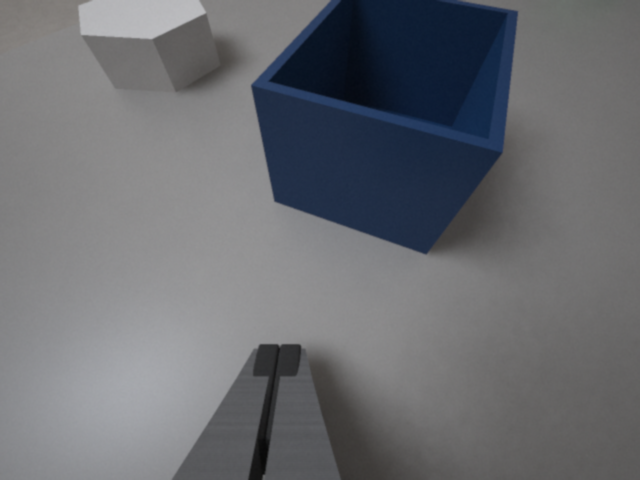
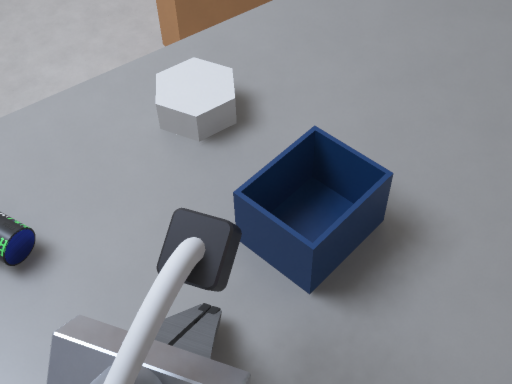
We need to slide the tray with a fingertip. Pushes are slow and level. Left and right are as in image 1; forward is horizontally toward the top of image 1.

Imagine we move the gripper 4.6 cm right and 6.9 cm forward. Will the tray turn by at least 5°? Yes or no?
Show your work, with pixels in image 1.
The push goes from (281, 360) to (390, 200).
In image 1, it goes mostly up.
The center of mass is at (384, 123). Projected to the push's height, it's at (377, 149).
The push's line passes right of the center of mass.
Pushing up, right of the center of mass, turns it counterclockwise.
Answer: Yes

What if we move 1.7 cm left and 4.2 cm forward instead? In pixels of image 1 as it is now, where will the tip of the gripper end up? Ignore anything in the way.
(248, 250)
